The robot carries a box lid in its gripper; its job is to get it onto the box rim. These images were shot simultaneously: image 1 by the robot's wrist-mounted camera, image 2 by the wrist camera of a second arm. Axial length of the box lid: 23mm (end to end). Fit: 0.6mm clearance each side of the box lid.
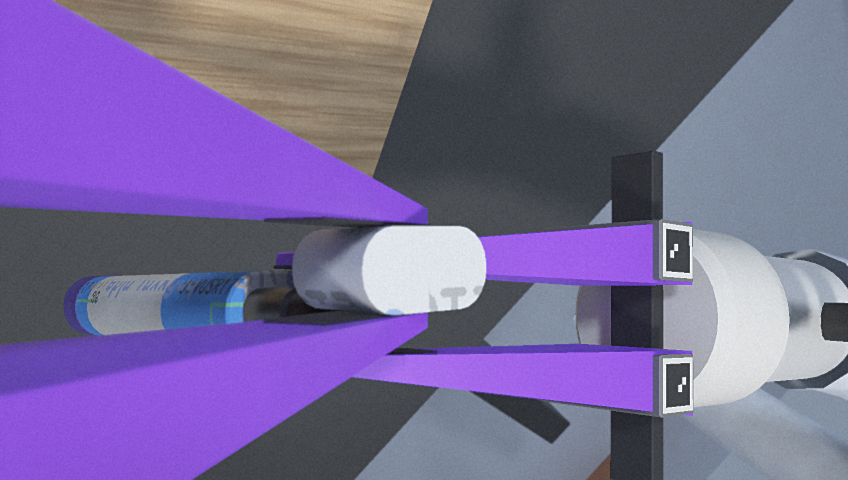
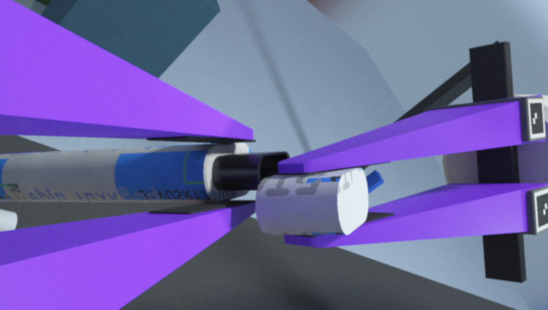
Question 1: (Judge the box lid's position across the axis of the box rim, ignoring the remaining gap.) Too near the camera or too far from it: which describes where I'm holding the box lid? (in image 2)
Too near the camera.
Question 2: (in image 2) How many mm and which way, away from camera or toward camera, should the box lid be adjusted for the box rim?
3.2 mm away from the camera.
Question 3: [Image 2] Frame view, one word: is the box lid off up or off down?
down
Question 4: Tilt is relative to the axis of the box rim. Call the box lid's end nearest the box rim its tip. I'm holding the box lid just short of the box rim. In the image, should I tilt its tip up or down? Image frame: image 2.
Up
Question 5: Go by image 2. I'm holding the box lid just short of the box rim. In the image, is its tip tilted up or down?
Down
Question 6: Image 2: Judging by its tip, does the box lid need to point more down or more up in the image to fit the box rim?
up
